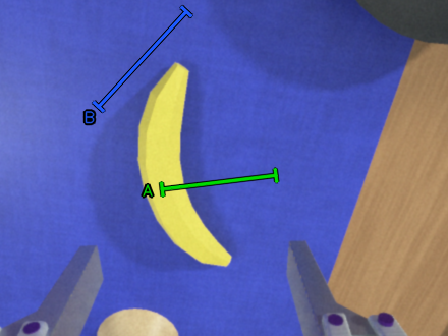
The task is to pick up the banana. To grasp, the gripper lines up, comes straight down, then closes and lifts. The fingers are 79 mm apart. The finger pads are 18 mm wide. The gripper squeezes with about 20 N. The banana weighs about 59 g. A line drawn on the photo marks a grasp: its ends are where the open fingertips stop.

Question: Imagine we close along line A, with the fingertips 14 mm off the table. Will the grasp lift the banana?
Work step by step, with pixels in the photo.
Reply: Open fingertips: (162, 189) and (275, 175)
Way in: a finger hits the banana at (151, 197).
Answer: No.
